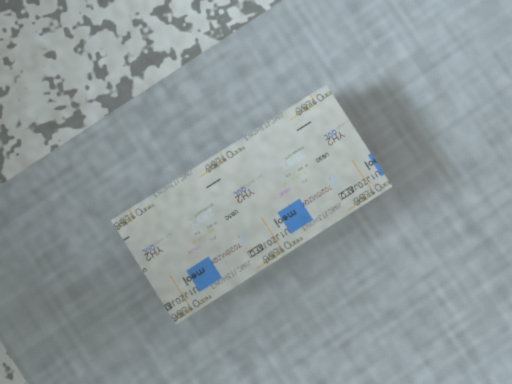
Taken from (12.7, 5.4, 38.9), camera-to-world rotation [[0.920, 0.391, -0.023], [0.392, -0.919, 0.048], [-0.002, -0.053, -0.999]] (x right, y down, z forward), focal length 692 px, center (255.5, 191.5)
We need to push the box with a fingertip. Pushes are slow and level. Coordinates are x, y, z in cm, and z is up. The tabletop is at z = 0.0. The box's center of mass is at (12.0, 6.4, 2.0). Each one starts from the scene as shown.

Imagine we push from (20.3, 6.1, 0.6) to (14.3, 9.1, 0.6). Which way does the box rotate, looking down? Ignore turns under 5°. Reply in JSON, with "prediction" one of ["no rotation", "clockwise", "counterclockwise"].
{"prediction": "counterclockwise"}

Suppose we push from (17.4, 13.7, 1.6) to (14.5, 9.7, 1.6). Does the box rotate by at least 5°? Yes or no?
No

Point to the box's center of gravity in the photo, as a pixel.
(252, 204)
